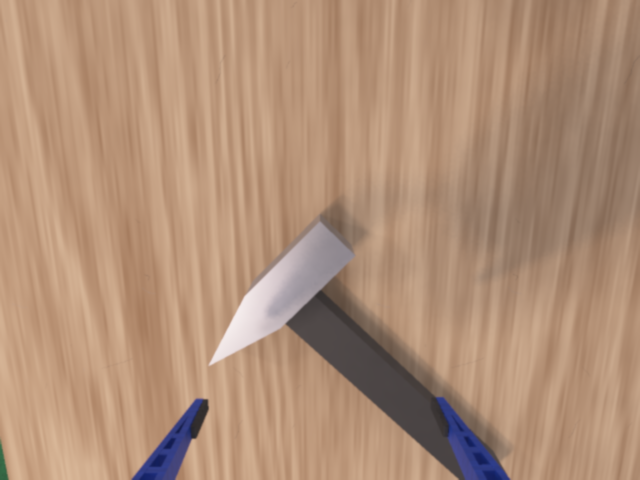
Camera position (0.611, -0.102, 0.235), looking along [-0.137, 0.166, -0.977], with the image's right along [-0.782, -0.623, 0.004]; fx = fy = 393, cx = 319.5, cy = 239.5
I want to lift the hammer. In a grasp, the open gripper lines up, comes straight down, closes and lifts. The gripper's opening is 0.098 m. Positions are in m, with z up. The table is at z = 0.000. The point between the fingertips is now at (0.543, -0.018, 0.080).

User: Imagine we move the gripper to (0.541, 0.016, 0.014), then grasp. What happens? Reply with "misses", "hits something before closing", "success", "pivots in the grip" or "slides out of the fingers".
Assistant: hits something before closing

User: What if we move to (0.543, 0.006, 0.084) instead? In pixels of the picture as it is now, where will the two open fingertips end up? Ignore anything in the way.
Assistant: (175, 446) and (396, 444)

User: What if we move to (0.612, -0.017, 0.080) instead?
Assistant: (71, 314) and (306, 313)

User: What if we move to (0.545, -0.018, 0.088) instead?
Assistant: (200, 412) and (432, 410)

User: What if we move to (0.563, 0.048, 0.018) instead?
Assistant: (147, 397) and (306, 396)
